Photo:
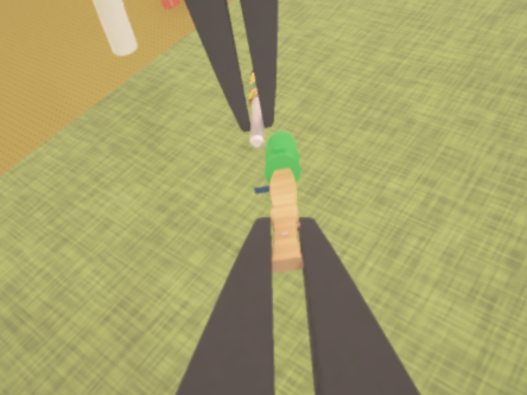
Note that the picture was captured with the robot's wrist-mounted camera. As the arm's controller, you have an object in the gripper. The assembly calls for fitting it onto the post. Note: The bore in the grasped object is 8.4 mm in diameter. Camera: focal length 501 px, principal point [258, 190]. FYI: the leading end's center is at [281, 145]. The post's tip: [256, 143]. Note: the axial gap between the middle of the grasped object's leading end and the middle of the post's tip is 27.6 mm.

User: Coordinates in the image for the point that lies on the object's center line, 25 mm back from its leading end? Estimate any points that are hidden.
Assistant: [282, 169]

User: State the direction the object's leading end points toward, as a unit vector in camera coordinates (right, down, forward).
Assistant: [0.02, -0.50, 0.87]

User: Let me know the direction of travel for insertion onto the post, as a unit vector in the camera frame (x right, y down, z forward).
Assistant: [0.01, -0.50, 0.87]

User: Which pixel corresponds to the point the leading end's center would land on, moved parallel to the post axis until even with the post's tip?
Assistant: [279, 123]

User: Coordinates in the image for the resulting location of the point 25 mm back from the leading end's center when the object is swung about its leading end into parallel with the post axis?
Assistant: [283, 169]

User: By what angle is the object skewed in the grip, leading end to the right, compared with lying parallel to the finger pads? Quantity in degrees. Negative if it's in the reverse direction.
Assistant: +1

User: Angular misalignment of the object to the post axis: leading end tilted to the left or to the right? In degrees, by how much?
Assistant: 1° right

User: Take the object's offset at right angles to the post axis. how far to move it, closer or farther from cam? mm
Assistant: farther, 11 mm

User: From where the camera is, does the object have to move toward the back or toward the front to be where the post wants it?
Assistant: back

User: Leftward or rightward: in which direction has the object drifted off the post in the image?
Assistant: Rightward

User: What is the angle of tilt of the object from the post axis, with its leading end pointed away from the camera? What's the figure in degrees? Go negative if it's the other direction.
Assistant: 0
